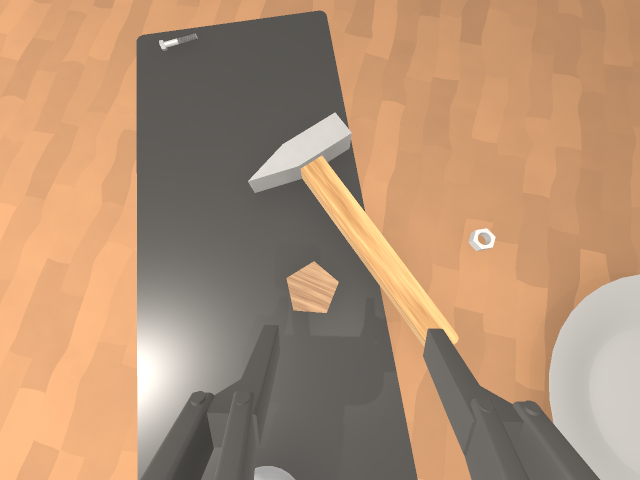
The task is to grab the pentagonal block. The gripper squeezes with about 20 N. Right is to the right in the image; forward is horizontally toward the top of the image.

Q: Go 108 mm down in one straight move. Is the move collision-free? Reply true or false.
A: true
